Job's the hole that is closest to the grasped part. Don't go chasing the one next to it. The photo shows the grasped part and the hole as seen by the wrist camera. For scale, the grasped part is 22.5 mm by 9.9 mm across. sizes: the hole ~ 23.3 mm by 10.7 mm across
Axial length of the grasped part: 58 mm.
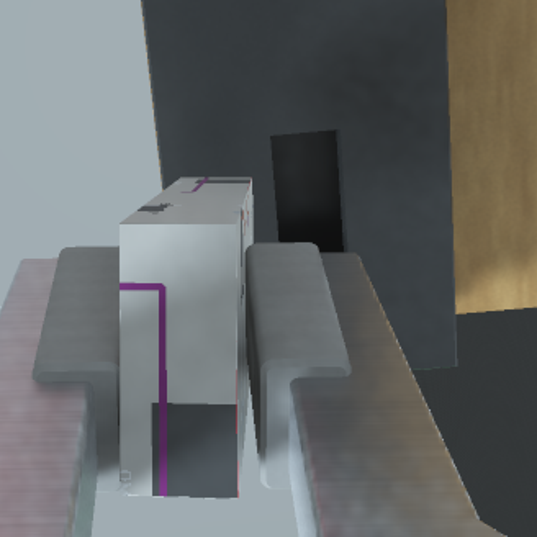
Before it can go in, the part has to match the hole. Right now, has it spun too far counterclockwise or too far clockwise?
clockwise
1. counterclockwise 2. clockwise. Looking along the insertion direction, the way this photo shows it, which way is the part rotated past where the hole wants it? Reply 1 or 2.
2
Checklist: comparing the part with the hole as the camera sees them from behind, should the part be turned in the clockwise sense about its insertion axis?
No
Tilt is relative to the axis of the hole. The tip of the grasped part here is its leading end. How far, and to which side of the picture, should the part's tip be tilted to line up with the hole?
2° to the left
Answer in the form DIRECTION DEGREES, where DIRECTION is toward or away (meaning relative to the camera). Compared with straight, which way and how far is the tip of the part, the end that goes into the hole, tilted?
away 20
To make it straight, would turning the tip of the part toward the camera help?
Yes
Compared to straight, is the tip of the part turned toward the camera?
No
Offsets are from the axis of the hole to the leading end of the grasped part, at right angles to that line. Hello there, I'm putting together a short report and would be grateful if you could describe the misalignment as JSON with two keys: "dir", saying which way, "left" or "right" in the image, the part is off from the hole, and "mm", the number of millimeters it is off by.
{"dir": "left", "mm": 14.8}
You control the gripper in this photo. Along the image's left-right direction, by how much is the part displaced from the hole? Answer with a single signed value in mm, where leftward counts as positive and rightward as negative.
+14.8 mm
